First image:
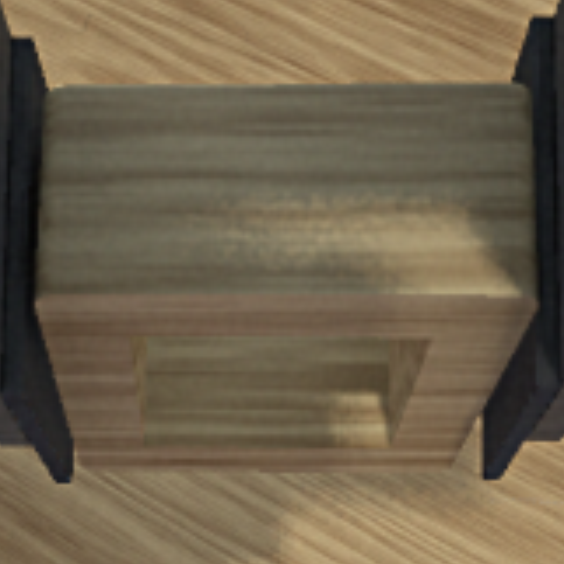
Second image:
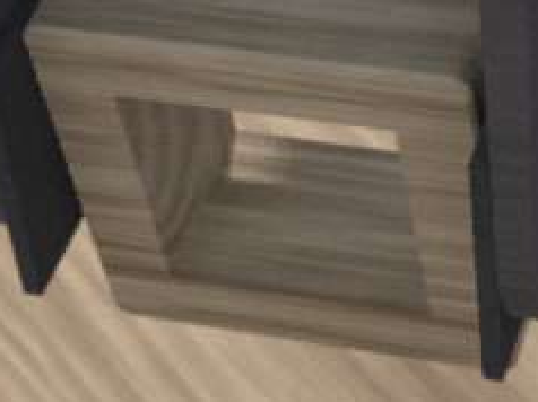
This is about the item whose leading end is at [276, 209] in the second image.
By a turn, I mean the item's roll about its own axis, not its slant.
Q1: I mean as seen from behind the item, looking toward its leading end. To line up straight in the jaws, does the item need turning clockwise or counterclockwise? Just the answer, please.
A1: counterclockwise

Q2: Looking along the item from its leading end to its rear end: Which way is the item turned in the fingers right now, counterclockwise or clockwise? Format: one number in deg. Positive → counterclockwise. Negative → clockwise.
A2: 3

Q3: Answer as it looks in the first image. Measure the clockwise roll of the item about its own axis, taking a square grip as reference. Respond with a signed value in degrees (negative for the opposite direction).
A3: 3

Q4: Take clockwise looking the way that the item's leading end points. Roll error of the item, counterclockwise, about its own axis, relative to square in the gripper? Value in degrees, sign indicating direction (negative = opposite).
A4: -3
